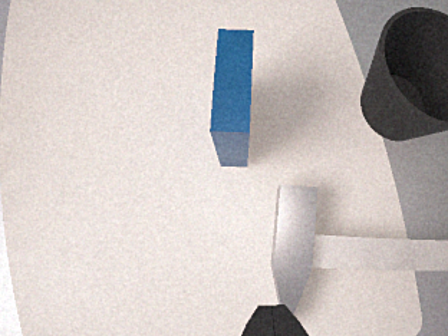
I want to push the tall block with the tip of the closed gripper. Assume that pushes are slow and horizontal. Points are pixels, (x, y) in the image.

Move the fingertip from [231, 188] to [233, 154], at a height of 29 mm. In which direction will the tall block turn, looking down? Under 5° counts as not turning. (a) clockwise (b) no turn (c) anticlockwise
b
